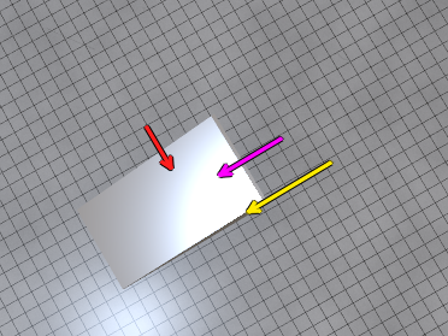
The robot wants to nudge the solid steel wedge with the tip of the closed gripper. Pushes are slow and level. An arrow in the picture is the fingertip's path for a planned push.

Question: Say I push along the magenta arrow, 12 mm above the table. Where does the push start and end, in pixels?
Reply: From (280, 138) to (220, 174)

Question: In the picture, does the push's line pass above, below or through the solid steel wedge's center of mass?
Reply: Through it

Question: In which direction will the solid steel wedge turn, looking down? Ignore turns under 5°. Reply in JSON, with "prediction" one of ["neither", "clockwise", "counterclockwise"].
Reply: {"prediction": "neither"}
